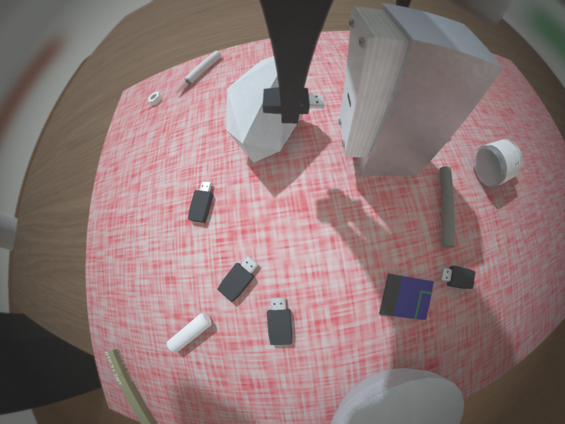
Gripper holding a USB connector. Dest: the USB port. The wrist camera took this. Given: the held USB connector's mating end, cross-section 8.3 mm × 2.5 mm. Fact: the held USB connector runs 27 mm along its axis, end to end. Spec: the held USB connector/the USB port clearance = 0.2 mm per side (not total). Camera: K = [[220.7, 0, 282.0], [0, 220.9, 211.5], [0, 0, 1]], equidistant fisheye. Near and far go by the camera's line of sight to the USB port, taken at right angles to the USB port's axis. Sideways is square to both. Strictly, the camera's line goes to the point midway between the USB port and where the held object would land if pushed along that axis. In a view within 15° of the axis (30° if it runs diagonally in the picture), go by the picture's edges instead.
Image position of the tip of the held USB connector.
(323, 101)
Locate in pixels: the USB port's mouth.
(349, 99)
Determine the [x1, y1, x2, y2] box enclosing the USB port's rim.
[347, 92, 350, 107]
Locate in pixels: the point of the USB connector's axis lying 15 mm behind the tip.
(290, 100)
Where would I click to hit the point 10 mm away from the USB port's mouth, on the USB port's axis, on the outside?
(327, 99)
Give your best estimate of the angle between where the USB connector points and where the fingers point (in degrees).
90
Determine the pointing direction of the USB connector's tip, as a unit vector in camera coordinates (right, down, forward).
[1.00, 0.00, 0.00]
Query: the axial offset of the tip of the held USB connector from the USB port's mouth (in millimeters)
11.9
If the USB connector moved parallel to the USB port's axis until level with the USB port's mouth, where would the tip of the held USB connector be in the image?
(349, 101)
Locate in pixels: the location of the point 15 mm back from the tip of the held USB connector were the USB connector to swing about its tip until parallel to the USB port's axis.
(290, 103)
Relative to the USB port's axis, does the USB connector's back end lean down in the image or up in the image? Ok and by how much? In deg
5° up
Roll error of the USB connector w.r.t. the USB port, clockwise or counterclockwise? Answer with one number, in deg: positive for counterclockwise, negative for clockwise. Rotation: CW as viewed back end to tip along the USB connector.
-2
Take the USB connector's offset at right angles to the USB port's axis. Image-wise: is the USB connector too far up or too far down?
Too far down
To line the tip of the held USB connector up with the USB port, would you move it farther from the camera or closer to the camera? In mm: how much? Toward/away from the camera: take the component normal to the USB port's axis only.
Can't tell exactly from this view: probably between 7.0 mm closer and 3.0 mm farther. A closer look or another angle would help.
